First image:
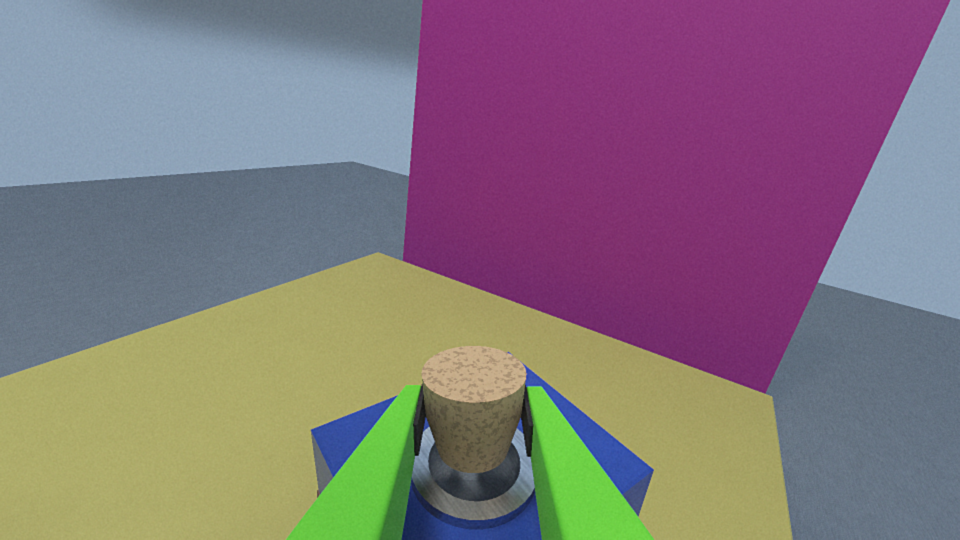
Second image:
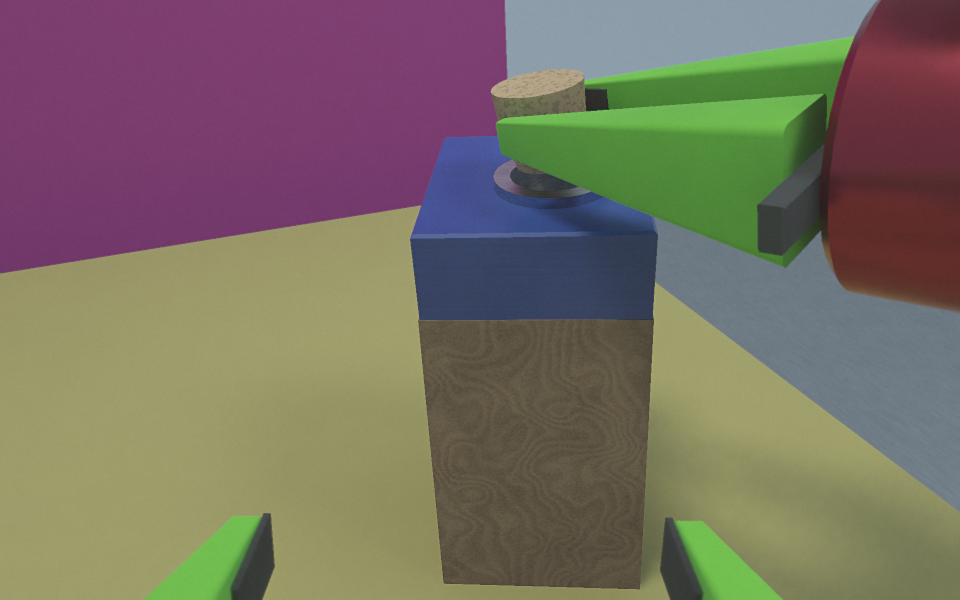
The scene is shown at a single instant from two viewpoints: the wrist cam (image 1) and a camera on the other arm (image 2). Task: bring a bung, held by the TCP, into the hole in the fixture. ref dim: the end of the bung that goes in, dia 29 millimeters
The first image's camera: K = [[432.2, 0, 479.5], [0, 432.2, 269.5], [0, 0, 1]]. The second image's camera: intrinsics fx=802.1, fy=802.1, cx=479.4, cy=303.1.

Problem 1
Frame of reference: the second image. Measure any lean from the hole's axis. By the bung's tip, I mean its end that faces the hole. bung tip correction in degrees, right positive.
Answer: -7

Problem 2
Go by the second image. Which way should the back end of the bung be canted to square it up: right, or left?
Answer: It should be canted right.

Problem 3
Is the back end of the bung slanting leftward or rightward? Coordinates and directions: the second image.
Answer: It slants leftward.

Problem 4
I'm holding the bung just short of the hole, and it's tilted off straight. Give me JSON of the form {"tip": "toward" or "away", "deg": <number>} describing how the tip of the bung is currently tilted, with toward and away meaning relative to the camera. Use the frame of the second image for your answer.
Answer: {"tip": "toward", "deg": 2}

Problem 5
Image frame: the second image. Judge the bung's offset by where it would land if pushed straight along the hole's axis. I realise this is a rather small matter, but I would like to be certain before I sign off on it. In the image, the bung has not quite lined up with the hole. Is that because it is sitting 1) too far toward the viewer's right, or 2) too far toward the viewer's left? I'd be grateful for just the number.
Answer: 2

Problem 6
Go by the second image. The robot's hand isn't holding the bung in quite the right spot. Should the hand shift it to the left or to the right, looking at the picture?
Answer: It should shift it to the right.
